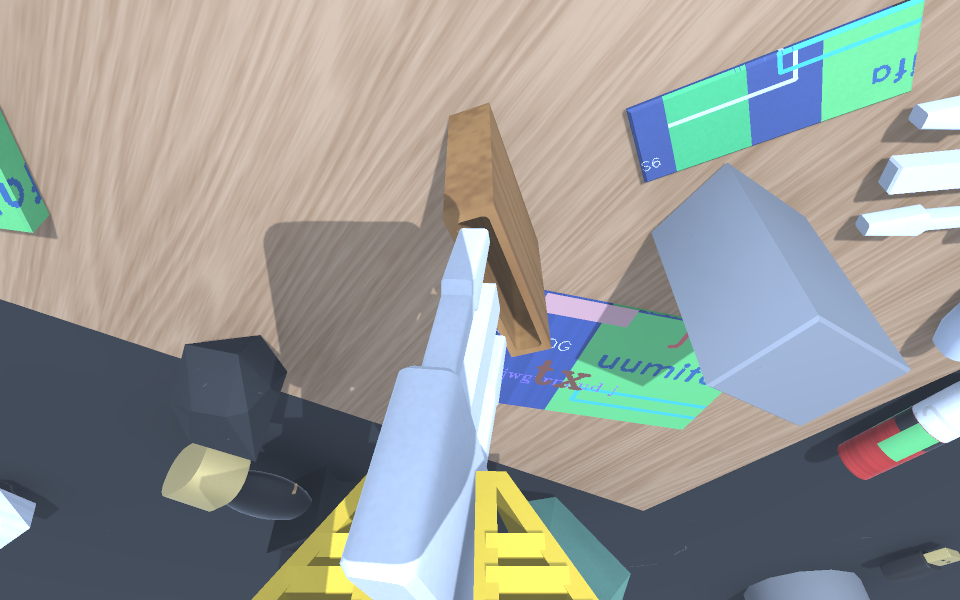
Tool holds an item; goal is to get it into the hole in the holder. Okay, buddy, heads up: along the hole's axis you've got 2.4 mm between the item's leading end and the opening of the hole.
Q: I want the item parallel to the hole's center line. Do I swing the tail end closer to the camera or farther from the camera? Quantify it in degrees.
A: 3 degrees closer
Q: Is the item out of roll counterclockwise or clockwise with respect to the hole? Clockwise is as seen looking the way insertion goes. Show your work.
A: Across its leading end, its midline runs from (472, 293) to (498, 294)
Matched to the hole, that would run from (473, 295) to (497, 292)
So it's rolled about 12° clockwise
Answer: Clockwise
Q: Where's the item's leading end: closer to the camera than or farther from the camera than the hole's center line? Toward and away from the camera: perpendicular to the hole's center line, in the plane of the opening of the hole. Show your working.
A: Leading end at (485, 294), hole at (503, 292)
Gap along the axis ≈ 2.4 mm
Pushed straight in, it lands at (485, 284)
Its miss has a component of 8.5 px closer to the camera
Scale that way ≈ 4.01 px/mm
Offset = 8.5 / 4.01 = 2.1 mm
Answer: Closer
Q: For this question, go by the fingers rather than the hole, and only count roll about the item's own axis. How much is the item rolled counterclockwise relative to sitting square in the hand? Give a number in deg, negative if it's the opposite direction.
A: +7
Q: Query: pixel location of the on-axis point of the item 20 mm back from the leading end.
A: (464, 394)
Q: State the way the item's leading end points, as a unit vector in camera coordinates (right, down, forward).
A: [0.16, -0.76, 0.63]
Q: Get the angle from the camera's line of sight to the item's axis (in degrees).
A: 50
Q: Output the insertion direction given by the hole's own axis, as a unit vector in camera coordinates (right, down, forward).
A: [-0.01, -0.73, 0.69]
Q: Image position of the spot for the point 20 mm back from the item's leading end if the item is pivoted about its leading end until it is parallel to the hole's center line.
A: (487, 391)
